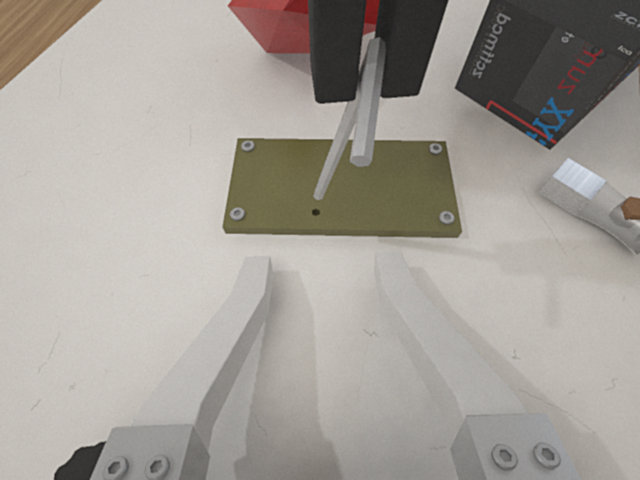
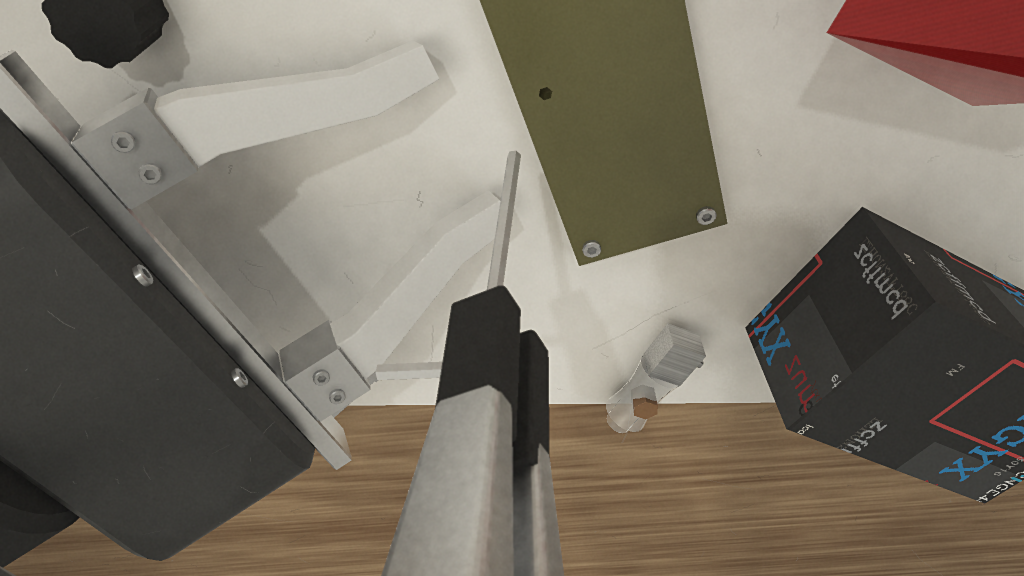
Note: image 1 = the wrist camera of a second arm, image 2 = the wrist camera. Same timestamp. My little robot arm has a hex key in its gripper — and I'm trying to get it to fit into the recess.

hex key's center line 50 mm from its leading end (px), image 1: (362, 85)
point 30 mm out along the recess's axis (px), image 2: (551, 147)
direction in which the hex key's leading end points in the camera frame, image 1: [-0.17, 0.28, 0.94]
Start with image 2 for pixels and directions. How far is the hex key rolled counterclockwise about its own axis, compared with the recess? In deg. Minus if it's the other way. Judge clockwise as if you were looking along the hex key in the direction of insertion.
-7
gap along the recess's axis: 24.9 mm
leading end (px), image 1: (318, 195)
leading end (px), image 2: (514, 155)
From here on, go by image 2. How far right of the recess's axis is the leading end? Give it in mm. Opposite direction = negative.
-8.4
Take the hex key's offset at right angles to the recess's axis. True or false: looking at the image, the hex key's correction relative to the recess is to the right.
True
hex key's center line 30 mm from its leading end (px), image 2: (500, 252)
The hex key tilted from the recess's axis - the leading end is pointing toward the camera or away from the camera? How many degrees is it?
toward, 13 degrees
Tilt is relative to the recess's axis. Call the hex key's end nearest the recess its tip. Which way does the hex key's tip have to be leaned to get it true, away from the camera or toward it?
Away
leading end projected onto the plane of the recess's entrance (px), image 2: (513, 109)
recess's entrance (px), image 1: (315, 212)
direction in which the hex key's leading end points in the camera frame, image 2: [0.10, -0.78, 0.62]
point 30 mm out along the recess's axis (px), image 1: (314, 162)
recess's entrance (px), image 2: (545, 93)
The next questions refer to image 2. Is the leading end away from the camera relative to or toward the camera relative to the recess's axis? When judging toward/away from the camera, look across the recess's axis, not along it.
away
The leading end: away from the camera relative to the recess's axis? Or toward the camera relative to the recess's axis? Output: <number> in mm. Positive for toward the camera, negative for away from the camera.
-3.8
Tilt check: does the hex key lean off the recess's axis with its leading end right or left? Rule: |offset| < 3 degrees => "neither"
right
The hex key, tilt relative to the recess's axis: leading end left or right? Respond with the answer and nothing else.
right
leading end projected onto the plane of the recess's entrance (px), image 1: (318, 232)
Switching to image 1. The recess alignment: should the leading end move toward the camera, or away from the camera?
away
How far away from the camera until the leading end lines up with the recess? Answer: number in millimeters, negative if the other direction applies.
+9.2
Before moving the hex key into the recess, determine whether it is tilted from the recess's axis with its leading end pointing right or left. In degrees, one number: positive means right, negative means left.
-10
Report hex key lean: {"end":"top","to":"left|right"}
{"end":"top","to":"right"}
